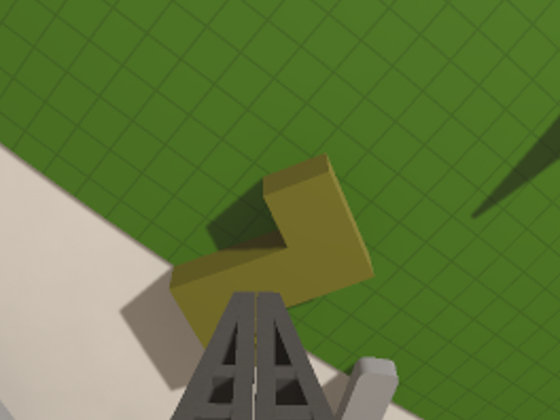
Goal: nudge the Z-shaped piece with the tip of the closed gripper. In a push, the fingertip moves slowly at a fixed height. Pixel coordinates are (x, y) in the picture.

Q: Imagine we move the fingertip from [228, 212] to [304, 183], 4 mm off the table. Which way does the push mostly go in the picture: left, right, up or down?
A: right

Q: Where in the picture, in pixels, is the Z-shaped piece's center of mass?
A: [270, 272]

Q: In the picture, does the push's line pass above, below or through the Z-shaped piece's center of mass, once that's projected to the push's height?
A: Above it

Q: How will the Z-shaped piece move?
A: It slides, and turns clockwise by about 20° (seen from above).
